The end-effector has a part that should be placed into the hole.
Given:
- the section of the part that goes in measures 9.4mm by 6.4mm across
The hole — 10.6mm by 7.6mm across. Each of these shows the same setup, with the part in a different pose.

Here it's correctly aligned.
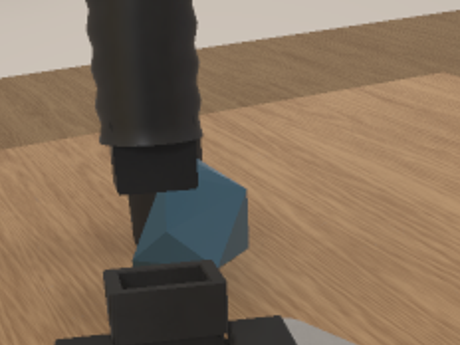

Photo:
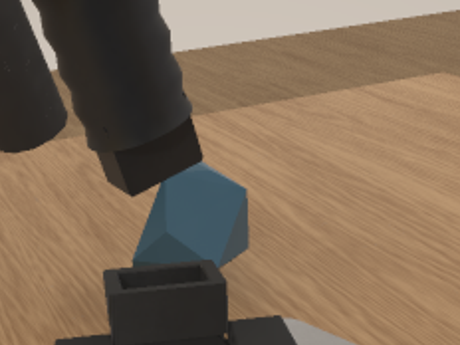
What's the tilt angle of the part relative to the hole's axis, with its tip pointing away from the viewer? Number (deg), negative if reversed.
13

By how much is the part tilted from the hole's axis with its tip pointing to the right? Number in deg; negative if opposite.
14

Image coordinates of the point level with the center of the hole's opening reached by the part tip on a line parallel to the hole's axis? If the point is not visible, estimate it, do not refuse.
[165, 286]

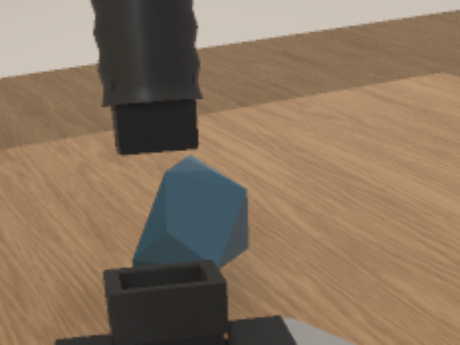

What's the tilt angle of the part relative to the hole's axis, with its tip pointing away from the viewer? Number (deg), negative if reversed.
-5

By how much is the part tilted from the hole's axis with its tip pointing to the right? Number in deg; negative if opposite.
1

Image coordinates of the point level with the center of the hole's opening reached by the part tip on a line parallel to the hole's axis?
[165, 265]
